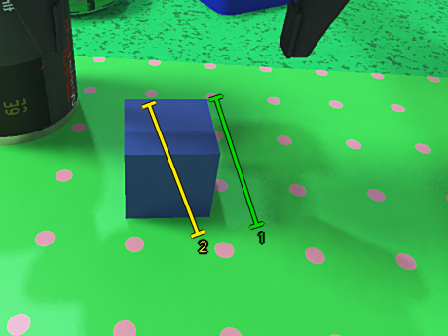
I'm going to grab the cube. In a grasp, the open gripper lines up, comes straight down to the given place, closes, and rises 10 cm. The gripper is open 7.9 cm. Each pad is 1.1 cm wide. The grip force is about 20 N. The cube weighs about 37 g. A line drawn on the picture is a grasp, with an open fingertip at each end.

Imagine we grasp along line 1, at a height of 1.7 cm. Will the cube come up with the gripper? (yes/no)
no
